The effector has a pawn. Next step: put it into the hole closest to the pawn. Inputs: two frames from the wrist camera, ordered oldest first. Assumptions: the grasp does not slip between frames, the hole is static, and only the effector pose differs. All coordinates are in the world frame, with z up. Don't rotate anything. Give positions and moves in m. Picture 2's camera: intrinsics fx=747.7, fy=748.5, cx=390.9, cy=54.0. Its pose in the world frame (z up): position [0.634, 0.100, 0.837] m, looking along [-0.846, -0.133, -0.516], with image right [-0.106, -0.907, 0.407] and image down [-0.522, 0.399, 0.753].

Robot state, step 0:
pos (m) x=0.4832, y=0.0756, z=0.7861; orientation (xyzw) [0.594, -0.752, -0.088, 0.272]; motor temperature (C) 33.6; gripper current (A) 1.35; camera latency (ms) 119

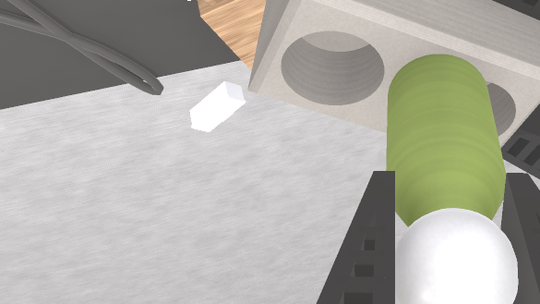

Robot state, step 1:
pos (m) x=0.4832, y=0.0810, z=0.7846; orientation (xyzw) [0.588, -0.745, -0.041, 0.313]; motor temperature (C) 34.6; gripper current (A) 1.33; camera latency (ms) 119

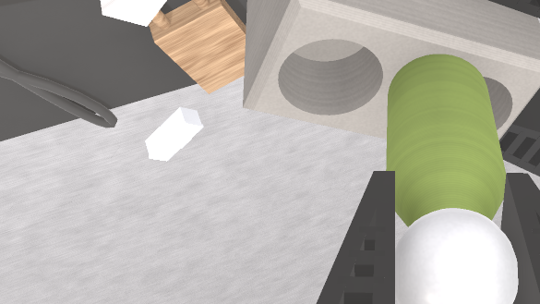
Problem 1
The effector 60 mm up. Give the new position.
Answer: x=0.4832, y=0.0810, z=0.8446
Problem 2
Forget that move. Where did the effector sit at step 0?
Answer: x=0.4832, y=0.0756, z=0.7861
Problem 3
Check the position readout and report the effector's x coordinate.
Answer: 0.4832 m
